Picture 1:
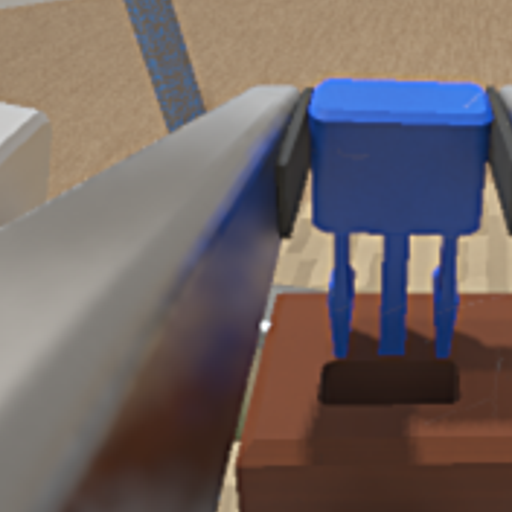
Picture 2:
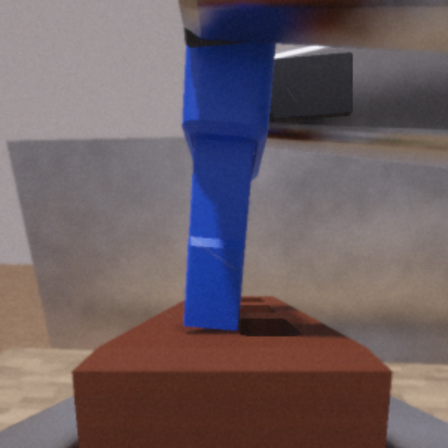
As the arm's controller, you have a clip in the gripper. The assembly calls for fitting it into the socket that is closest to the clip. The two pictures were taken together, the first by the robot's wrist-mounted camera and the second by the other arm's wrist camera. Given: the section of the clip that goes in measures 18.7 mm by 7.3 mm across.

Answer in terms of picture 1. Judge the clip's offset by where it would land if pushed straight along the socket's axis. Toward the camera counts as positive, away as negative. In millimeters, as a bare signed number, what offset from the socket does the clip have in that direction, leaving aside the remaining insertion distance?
-8.1
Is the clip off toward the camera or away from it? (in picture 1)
away
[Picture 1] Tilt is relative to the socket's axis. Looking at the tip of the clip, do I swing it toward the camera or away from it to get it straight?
Toward
